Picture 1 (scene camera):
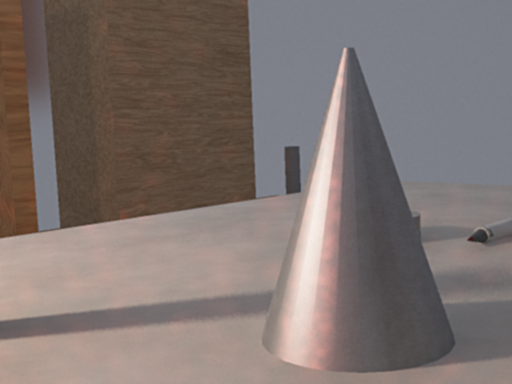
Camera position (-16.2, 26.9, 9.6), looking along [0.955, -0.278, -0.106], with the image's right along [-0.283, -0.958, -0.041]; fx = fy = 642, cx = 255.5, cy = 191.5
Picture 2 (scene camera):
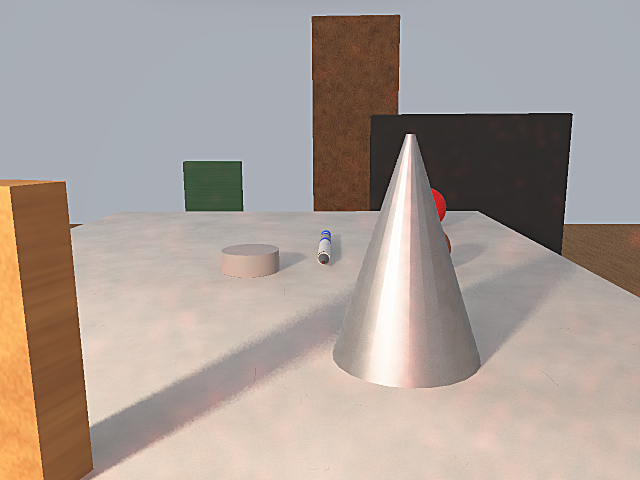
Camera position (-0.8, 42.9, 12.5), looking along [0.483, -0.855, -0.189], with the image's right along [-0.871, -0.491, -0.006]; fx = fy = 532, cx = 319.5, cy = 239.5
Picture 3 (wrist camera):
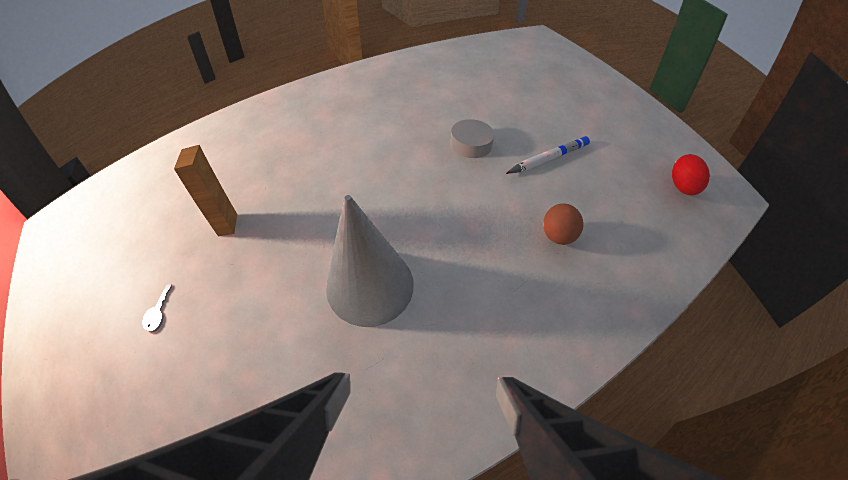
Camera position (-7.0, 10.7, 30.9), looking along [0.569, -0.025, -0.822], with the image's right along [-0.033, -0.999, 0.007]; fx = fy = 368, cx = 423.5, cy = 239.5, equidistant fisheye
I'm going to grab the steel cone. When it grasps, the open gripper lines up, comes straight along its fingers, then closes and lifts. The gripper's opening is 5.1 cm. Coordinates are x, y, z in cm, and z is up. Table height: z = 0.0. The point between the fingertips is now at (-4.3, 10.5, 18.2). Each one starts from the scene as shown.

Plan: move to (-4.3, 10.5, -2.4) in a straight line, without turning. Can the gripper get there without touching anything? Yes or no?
No

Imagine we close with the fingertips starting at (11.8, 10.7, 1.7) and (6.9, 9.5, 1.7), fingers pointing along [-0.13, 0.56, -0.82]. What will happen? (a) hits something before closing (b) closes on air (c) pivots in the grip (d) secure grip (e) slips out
b

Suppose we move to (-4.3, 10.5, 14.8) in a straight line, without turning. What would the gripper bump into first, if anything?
Nothing

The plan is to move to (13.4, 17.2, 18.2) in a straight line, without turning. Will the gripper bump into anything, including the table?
No
